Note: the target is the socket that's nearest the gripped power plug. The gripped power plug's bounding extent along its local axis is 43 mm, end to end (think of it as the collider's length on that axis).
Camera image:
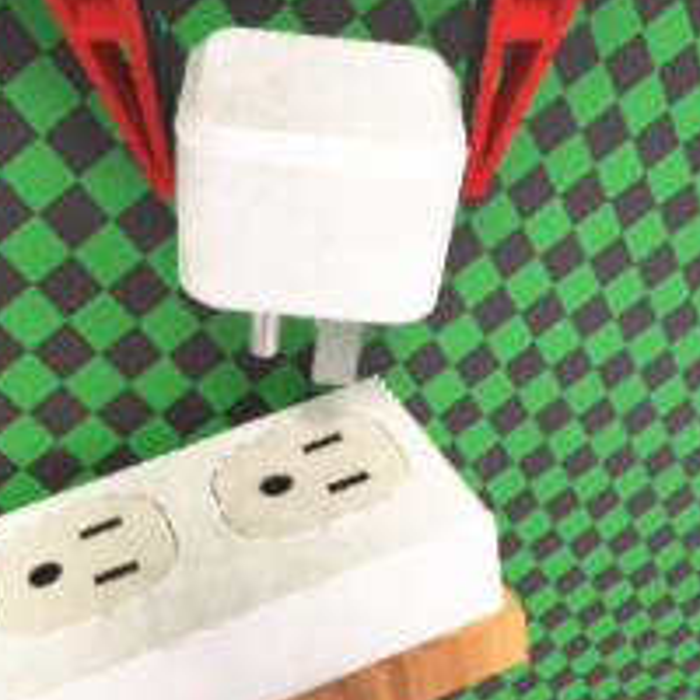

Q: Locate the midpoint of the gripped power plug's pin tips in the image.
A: (300, 351)
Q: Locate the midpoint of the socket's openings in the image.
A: (307, 472)
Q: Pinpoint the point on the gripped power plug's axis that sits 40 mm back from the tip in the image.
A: (323, 108)
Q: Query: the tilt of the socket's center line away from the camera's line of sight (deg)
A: 52.0 degrees
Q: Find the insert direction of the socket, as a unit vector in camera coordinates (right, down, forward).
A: [0.17, 0.70, 0.69]
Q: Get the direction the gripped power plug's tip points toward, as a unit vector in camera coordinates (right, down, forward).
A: [-0.10, 0.61, 0.79]
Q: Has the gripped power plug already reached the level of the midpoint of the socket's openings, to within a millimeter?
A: no
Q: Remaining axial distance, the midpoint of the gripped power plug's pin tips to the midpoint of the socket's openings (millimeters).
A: 24 mm
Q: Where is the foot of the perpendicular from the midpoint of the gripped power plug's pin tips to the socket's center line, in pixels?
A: (277, 353)
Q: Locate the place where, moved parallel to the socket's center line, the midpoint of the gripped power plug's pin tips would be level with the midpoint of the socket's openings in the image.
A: (329, 472)
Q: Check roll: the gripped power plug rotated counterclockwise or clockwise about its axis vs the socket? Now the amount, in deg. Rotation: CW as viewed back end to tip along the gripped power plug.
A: clockwise, 22.4 degrees
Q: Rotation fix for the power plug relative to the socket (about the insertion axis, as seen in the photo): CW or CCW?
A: CCW
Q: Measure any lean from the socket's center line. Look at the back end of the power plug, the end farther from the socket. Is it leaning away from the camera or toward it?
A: Toward it
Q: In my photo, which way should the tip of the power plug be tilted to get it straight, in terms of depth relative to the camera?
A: Toward the camera
